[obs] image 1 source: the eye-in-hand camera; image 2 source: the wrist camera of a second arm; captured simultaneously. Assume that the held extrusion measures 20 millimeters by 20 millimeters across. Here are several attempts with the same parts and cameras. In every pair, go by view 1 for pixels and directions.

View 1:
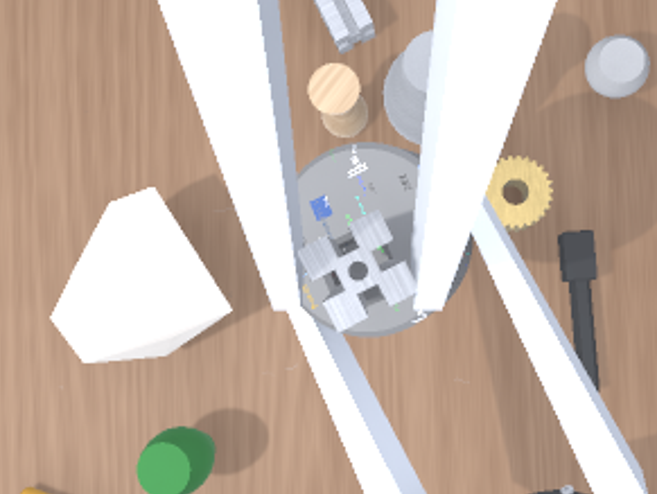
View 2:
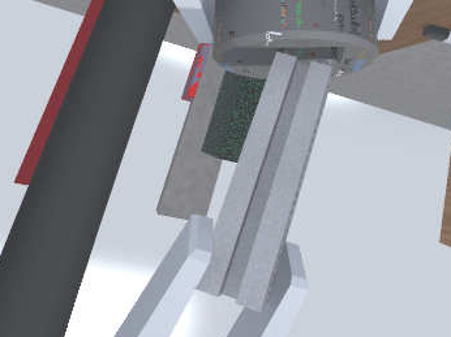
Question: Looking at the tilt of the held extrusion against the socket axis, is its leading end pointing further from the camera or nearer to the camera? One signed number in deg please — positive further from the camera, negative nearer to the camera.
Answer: +19
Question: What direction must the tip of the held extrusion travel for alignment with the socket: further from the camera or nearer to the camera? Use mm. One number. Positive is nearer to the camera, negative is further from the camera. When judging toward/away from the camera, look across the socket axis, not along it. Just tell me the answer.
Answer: -2
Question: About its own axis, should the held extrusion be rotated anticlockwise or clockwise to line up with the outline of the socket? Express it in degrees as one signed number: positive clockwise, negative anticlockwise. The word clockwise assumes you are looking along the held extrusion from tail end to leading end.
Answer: +3
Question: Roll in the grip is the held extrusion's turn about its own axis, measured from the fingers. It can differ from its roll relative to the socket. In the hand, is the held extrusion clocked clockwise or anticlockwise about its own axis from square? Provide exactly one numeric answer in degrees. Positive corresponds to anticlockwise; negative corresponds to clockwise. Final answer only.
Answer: +27
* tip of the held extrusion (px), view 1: x=358, y=266

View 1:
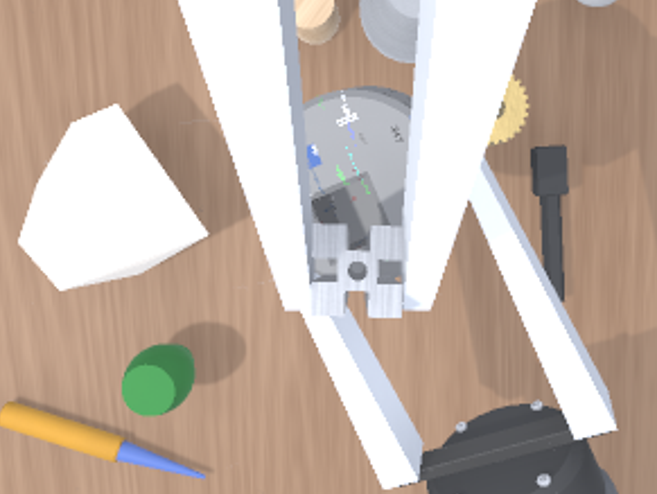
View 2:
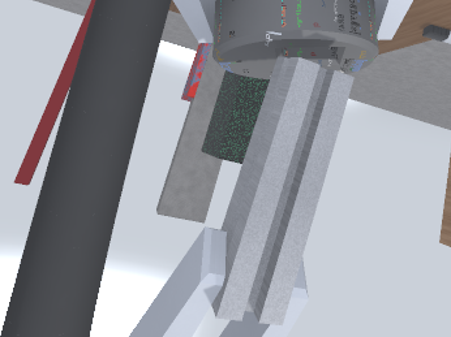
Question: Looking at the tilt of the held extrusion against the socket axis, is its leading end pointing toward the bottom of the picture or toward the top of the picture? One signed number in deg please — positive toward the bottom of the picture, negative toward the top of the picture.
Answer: +16
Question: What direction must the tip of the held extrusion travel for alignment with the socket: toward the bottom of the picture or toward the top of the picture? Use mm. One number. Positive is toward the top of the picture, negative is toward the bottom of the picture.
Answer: +13
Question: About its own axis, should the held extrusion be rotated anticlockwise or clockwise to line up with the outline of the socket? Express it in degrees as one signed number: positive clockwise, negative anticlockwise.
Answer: -24
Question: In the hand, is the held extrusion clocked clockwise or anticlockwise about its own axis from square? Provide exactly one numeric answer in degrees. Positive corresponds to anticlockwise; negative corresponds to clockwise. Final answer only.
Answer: -2
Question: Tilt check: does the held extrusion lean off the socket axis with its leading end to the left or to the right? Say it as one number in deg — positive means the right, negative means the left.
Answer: -13
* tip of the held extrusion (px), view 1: x=357, y=266

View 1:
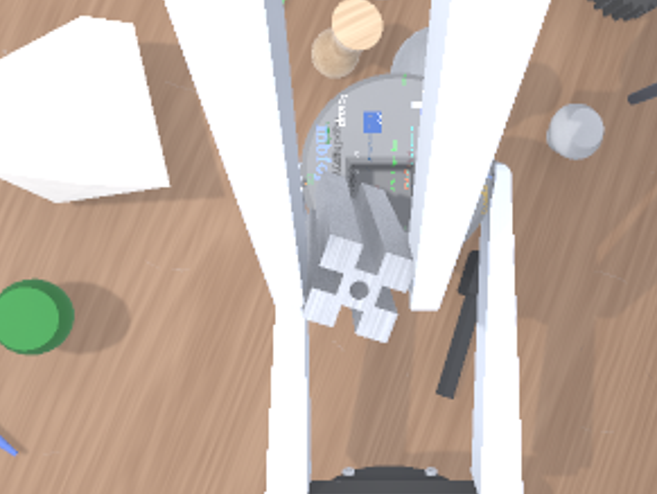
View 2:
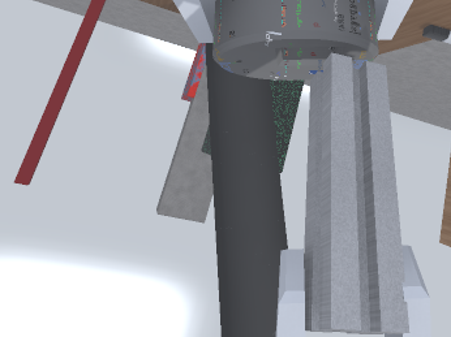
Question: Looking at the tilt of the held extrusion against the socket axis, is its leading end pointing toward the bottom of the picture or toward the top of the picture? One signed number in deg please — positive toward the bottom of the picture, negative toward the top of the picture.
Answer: -17
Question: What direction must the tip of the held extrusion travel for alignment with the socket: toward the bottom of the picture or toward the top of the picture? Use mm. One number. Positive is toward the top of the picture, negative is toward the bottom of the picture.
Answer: +5
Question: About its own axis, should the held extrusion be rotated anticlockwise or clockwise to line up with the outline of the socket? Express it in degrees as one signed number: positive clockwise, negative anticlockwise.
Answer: -19
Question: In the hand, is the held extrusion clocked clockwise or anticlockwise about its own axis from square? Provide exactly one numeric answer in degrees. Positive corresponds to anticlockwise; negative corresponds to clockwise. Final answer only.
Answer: -19
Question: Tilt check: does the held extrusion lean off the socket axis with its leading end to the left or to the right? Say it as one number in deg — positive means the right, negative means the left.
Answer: -4
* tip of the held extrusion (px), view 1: x=343, y=210
